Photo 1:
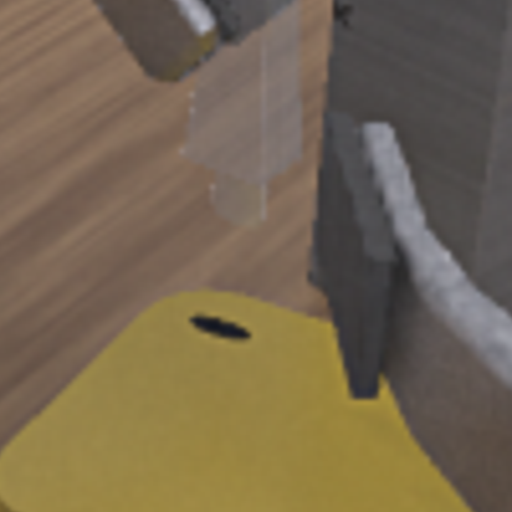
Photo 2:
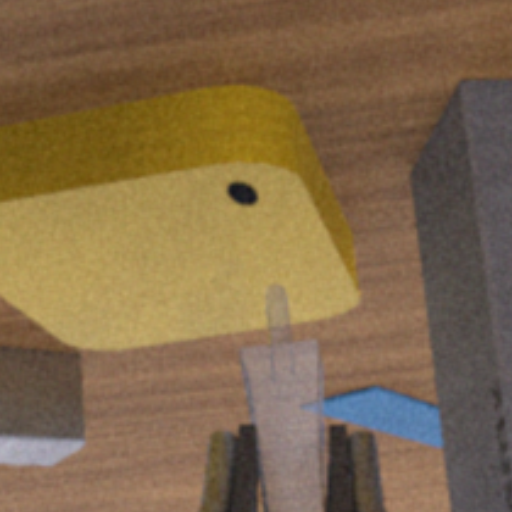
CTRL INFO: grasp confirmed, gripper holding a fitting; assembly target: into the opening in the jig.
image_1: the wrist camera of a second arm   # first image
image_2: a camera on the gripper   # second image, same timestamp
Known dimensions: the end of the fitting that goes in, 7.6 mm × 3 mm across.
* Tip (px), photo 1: (238, 218)
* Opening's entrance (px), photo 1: (220, 328)
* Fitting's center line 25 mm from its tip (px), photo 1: (251, 36)
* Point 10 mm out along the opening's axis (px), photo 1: (225, 261)
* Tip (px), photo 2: (275, 292)
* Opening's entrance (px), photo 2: (242, 194)
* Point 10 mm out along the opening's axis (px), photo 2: (248, 264)
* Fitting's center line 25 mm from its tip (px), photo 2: (292, 479)
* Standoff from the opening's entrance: 14.5 mm
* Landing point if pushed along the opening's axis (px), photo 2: (266, 189)
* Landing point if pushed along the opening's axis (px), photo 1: (231, 315)
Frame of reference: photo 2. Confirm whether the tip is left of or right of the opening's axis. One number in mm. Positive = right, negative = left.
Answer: 3.2
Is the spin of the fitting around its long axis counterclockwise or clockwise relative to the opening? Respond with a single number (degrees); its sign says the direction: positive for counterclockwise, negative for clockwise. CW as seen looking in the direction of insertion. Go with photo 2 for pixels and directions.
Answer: -7
